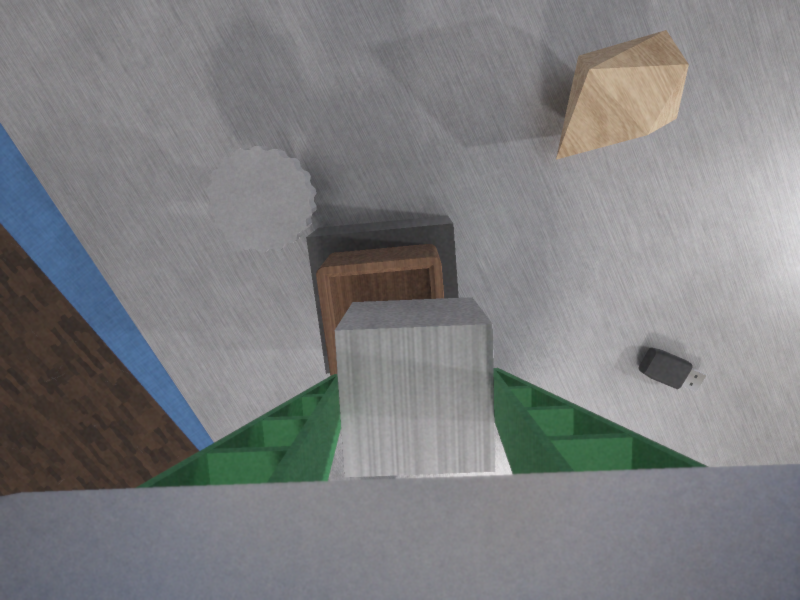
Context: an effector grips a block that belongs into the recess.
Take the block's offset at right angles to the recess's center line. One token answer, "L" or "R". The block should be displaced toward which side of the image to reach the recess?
L
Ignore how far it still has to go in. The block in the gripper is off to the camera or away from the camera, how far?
To the camera, 0.9 mm.
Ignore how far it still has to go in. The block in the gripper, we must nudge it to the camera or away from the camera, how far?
Away from the camera, 0.9 mm.
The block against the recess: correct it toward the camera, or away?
away
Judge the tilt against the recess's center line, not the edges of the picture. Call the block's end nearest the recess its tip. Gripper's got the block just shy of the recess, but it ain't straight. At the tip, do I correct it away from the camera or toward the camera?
Toward
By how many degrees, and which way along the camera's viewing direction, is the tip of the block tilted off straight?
6° away from the camera
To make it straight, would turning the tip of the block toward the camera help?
Yes
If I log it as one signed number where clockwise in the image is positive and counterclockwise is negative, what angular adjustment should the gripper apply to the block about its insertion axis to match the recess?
-3°
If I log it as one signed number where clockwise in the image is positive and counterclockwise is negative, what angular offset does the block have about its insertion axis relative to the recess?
3°
